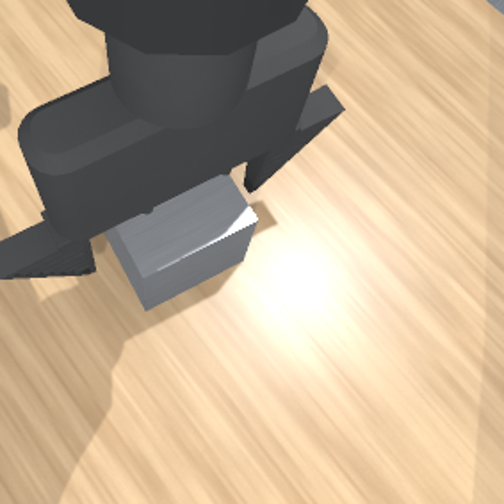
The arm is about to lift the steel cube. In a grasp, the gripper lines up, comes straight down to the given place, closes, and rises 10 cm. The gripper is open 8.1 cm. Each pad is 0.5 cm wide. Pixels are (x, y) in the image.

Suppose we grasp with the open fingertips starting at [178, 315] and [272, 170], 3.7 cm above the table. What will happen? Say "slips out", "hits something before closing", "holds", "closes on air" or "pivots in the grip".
slips out
